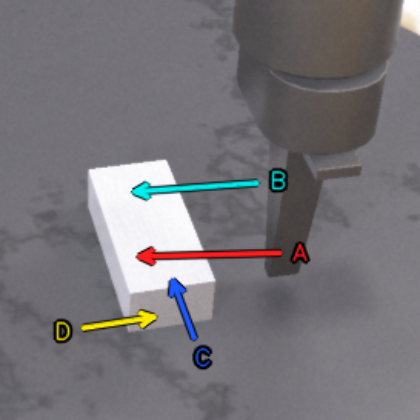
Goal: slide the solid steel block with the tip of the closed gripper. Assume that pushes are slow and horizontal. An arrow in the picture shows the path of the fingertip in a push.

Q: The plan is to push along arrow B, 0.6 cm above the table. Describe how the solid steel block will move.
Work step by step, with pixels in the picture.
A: The push goes from (256, 183) to (134, 191).
In the picture, it goes mostly left.
The center of mass is at (148, 242). Projected to the push's height, it's at (147, 251).
The push's line passes above the center of mass.
Pushing left, above the center of mass, turns it counterclockwise.
Answer: It slides, and turns counterclockwise by about 20° (seen from above).
